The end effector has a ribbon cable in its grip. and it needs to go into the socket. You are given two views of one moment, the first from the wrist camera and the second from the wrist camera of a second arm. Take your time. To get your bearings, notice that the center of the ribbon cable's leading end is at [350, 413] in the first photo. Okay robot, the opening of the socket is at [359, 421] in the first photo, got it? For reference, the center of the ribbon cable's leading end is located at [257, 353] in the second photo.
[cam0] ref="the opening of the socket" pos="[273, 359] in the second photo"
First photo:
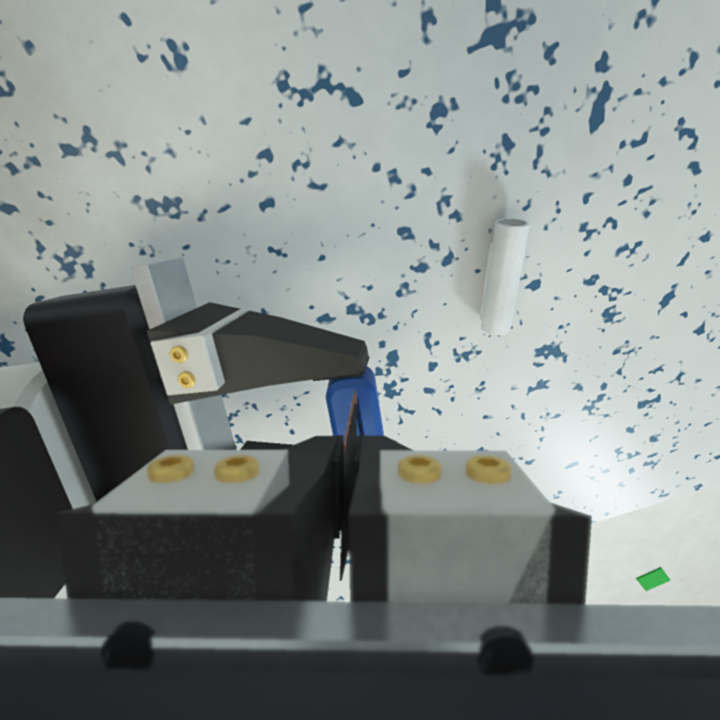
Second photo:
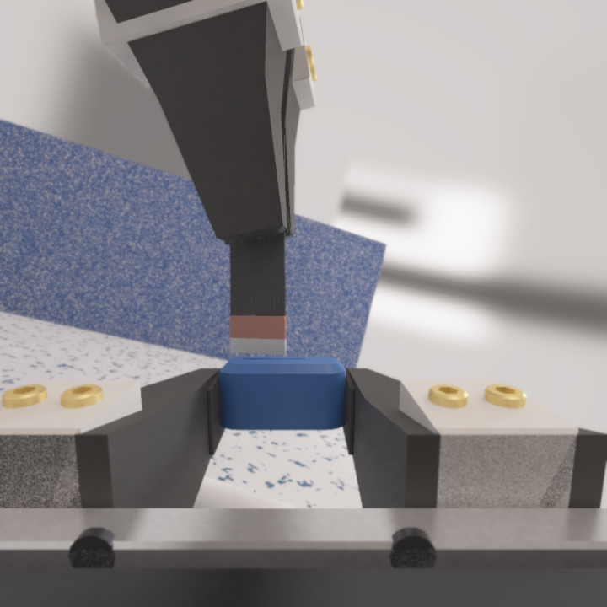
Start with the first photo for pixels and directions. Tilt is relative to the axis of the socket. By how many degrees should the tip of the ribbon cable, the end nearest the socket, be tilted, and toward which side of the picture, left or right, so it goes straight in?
1.7° to the right
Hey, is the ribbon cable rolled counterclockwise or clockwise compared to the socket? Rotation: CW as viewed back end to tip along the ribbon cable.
clockwise
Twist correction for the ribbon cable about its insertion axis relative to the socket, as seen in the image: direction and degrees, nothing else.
counterclockwise 20.0°
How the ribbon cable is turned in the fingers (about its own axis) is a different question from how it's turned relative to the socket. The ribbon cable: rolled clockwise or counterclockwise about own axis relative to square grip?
clockwise
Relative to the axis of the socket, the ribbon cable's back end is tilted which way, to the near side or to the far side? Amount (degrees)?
near side, 0.7°
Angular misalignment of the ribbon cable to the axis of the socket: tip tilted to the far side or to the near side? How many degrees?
far side, 0.7°
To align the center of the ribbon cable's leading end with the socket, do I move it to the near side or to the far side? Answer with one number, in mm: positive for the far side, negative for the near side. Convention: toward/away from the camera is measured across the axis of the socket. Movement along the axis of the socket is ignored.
4
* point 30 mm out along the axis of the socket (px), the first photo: [357, 476]
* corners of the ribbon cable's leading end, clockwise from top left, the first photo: [353, 389], [356, 389], [346, 437], [343, 436]
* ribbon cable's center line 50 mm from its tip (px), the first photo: [348, 521]
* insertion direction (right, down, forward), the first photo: [0.01, -0.32, 0.95]
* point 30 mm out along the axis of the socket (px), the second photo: [273, 248]
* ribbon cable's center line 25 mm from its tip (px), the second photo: [256, 259]
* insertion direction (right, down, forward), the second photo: [0.00, 1.00, 0.03]
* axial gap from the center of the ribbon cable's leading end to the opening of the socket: 2 mm
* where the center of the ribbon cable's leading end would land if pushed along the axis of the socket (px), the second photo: [257, 360]
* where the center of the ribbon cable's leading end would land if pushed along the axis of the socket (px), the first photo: [350, 410]
